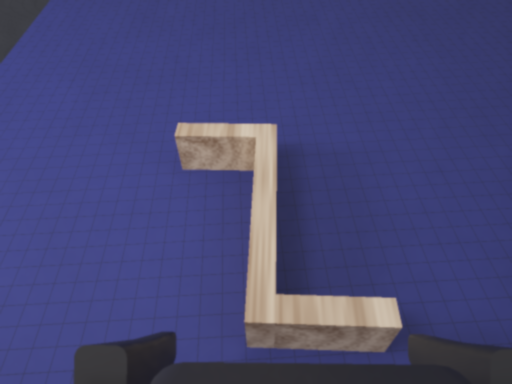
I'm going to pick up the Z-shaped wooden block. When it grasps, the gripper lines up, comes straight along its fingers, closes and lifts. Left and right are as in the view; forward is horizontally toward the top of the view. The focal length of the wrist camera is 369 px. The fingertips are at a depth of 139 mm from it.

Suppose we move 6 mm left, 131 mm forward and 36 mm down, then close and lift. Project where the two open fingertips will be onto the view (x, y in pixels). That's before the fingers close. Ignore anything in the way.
[204, 168] and [331, 168]

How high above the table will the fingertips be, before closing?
25 mm

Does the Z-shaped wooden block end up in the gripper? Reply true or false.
true

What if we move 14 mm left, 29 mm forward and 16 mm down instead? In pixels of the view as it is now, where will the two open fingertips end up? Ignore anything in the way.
[161, 292] and [350, 293]

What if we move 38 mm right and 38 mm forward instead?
[273, 257] and [471, 258]

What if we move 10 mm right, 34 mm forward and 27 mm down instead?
[215, 294] and [393, 295]
